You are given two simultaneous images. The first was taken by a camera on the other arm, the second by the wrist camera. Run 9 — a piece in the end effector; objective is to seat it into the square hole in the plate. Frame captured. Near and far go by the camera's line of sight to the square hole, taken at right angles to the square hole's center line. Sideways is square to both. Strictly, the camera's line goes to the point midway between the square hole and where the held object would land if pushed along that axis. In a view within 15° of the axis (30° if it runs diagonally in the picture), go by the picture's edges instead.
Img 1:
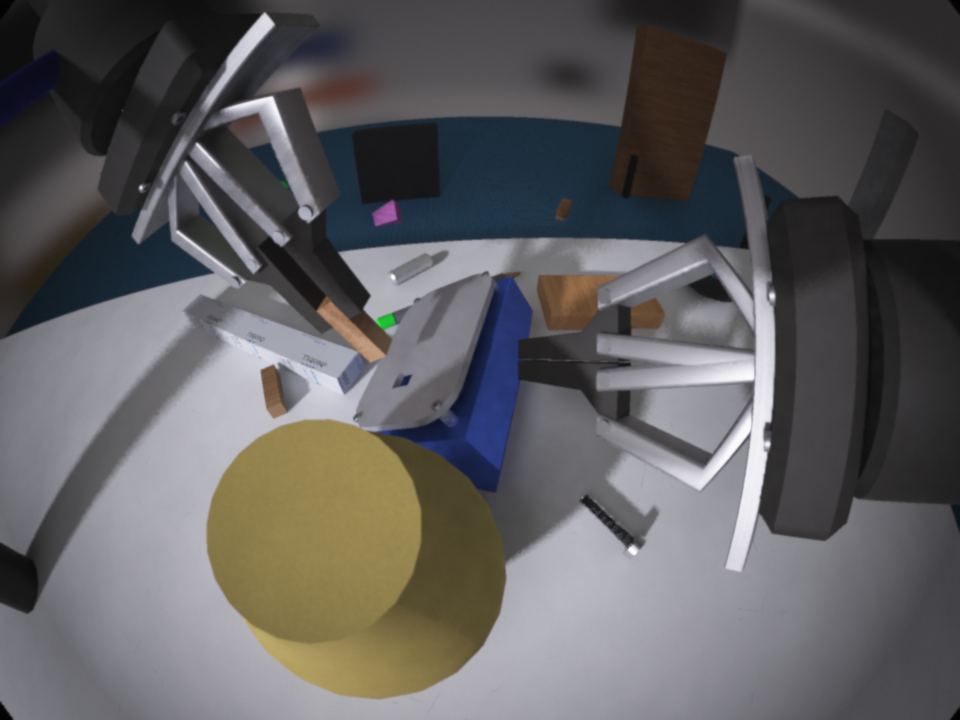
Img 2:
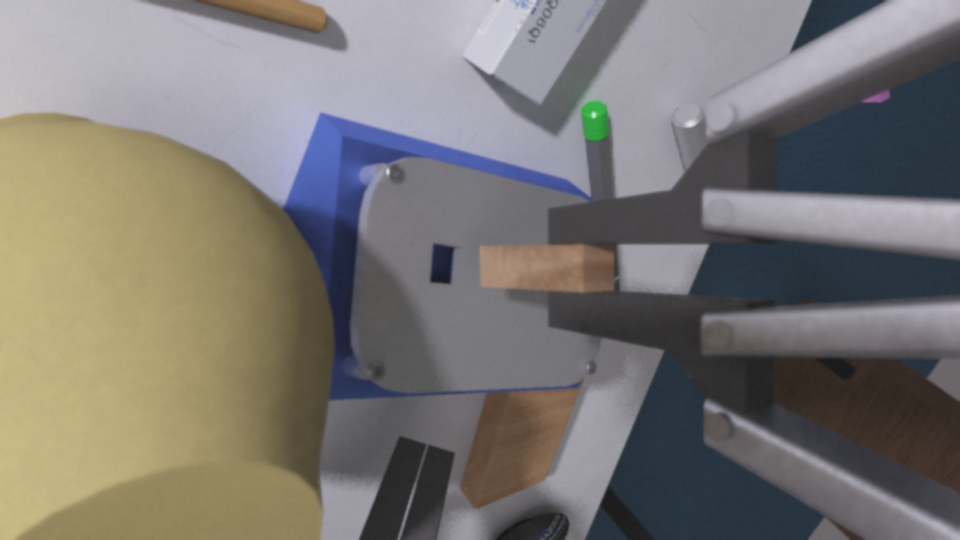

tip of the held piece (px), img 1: [381, 350]
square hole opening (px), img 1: [403, 378]
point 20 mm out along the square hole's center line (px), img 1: [372, 346]
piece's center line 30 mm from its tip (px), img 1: [330, 300]
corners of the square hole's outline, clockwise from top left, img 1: [399, 371], [415, 367], [407, 385], [391, 388]
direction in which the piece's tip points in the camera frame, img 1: [0.52, 0.61, 0.60]
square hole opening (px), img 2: [446, 264]
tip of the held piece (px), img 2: [495, 265]
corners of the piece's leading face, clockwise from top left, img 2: [480, 245], [509, 245], [510, 285], [480, 286]
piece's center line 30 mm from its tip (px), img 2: [595, 268]
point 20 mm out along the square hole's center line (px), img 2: [503, 266]
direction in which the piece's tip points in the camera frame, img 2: [-0.65, -0.02, 0.76]
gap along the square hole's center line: 15.5 mm
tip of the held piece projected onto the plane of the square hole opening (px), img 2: [452, 264]
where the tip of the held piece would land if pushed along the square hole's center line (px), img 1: [404, 374]
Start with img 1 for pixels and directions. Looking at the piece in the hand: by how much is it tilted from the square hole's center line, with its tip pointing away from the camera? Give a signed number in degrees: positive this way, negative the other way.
1
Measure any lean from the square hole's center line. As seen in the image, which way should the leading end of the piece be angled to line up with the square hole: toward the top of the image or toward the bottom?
bottom
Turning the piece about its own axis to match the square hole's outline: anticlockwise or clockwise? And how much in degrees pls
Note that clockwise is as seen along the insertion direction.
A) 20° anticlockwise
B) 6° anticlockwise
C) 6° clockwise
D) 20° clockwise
C
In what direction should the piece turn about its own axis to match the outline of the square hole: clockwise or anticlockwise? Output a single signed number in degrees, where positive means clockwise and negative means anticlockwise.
6
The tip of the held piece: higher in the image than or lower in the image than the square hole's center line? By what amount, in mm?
higher, 1.3 mm
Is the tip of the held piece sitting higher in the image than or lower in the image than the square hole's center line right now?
higher
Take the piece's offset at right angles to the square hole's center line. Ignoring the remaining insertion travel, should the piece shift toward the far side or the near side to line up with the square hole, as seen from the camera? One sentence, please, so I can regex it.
It should shift toward the near side.
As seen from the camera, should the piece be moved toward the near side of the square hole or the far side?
near
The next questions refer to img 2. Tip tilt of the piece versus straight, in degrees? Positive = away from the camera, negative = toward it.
+2°
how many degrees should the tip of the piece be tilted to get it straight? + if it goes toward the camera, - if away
+2°
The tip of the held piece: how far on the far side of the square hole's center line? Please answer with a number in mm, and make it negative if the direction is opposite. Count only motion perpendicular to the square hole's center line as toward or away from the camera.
1.8
